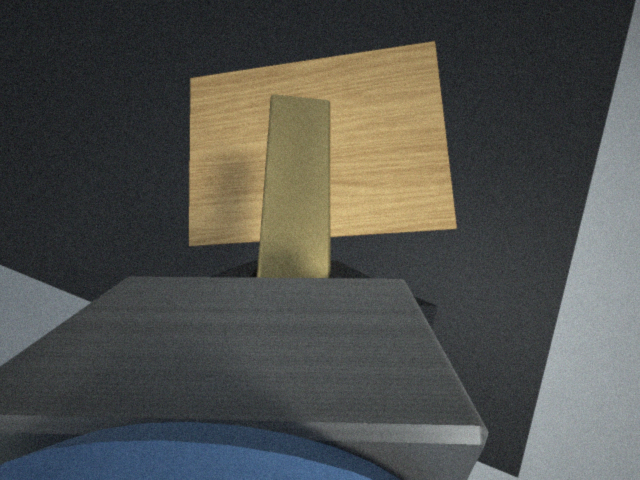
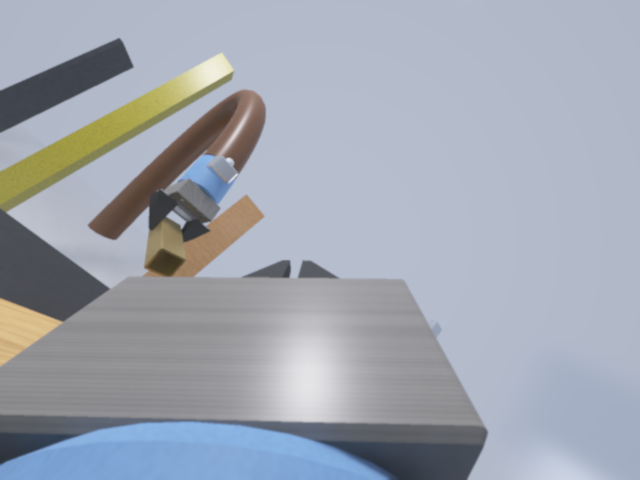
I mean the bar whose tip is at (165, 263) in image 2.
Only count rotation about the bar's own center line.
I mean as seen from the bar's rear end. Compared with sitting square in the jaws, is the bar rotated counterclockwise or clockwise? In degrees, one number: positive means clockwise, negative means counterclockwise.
7.8
